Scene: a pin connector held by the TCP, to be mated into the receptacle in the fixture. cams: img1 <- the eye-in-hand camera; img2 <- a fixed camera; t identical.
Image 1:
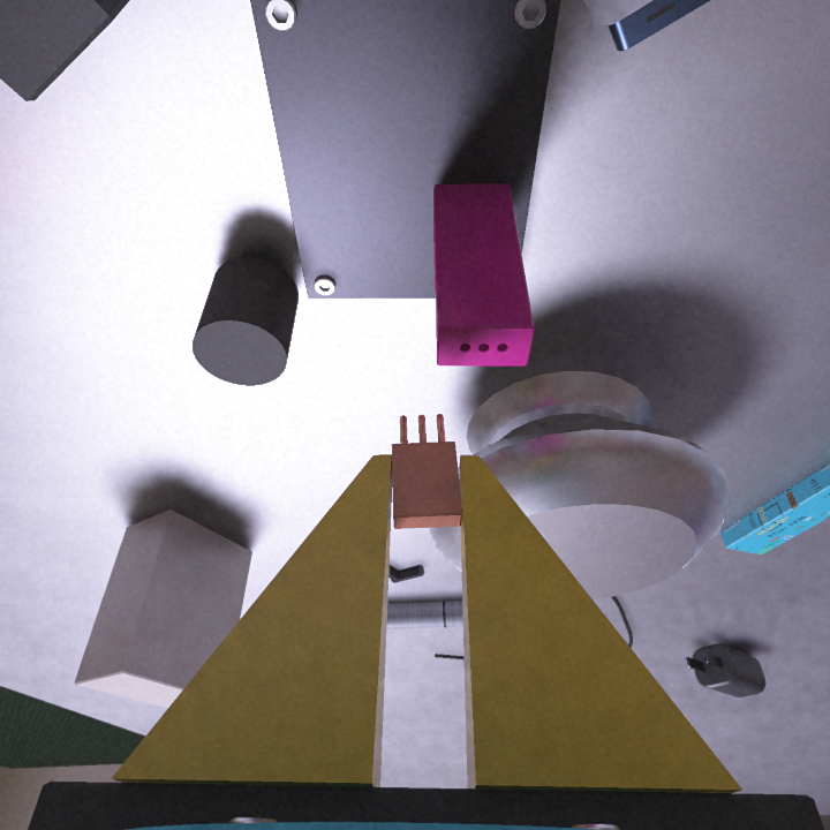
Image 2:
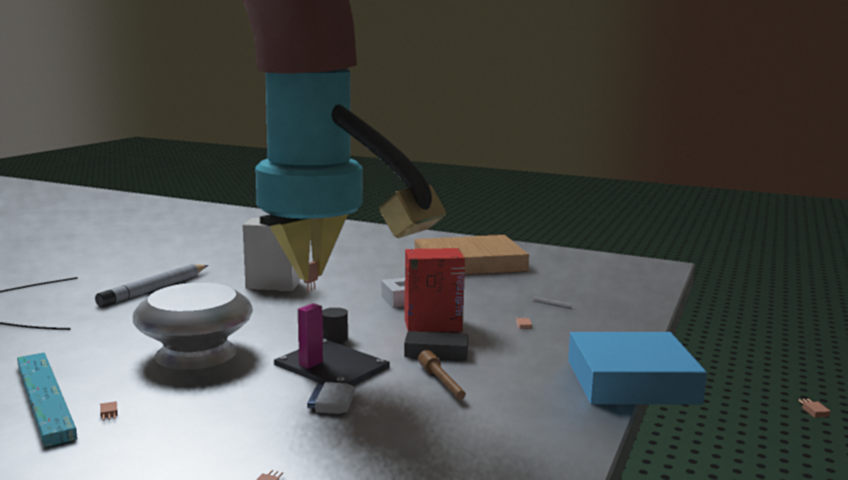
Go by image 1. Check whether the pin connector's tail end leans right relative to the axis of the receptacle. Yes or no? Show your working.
Tip at (421, 416)
20 mm back along its center line: (427, 508)
If it were straight, that would be at (421, 508)
The difference has a component of 5.3 px right
At about 5.85 px/mm, that's 5.3 / 5.85 = 0.9 mm
Its tail end leans asin(0.9 / 20) = 3° that way, so its tip points left
Final answer: Yes
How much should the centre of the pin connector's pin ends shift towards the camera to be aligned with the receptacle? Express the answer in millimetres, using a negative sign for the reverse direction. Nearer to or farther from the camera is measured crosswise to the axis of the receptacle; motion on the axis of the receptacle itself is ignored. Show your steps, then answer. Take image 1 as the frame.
Image 1: tip at (421, 416), receptacle at (484, 348)
Image 2: tip at (311, 290), receptacle at (309, 307)
Let g be the gap along the axis, d the offset away from image 1's camera, and s the offset to the right in image 1
s ≈ -12.4 mm
In image 1 it looks 11.7 mm out along the axis: 0.71 g + 0.7 d + 0.05 s = 11.7
In image 2 it looks 1.6 mm across the axis (right is positive): -0.74 d - 0.67 s = 1.6
Solving: g = 8.4 mm, d = 9.1 mm
Final answer: 9.1
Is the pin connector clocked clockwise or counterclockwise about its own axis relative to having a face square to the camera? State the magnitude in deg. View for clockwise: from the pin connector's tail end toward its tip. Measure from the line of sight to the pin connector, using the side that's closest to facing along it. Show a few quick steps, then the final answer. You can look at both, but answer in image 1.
Across its tip, its midline runs from (399, 417) to (443, 415)
Square to the camera, that would run from (399, 418) to (443, 415)
So it's rolled about 2° clockwise
Final answer: Clockwise, 2 deg
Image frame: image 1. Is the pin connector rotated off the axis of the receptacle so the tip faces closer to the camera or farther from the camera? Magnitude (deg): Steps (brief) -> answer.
If it were straight, the pin connector would be seen about 52° from end-on
It's seen about 52° from end-on
Its tail end leans 52 - 52 = 0°
Final answer: 0 deg
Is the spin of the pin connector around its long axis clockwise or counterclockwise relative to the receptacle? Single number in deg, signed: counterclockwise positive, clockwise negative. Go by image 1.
0
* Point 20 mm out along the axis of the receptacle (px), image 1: (492, 433)
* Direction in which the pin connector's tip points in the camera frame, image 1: [-0.04, -0.78, 0.62]
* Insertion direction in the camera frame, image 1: [0.00, -0.78, 0.62]
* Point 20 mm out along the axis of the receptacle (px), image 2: (309, 282)
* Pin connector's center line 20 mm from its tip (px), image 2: (310, 266)
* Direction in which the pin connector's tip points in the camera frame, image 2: [0.01, 0.96, 0.29]
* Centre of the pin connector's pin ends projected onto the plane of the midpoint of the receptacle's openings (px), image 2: (311, 300)
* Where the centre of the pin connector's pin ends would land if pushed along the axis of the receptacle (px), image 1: (421, 383)
